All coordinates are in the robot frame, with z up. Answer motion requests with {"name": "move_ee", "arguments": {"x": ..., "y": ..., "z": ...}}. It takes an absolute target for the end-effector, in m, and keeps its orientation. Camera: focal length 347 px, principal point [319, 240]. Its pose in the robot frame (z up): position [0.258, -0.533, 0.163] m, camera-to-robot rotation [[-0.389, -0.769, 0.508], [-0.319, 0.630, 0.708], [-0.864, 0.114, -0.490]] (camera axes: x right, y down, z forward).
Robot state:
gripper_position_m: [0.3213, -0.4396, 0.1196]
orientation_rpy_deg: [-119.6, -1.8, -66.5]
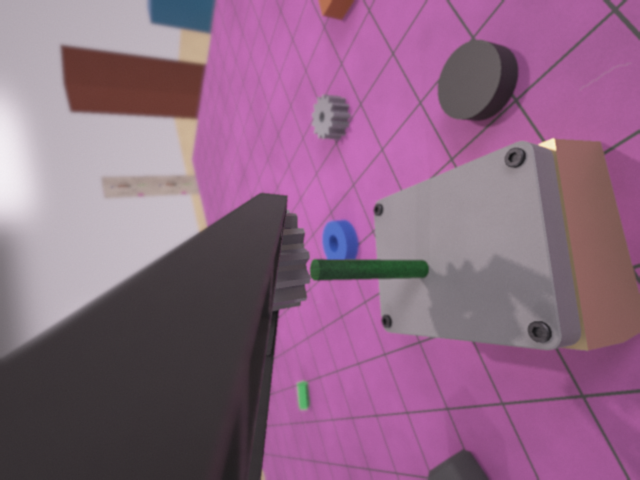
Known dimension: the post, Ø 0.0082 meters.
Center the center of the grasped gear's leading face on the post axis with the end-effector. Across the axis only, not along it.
{"name": "move_ee", "arguments": {"x": 0.3191, "y": -0.4354, "z": 0.1202}}
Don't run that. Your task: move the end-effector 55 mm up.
{"name": "move_ee", "arguments": {"x": 0.3213, "y": -0.4396, "z": 0.1746}}
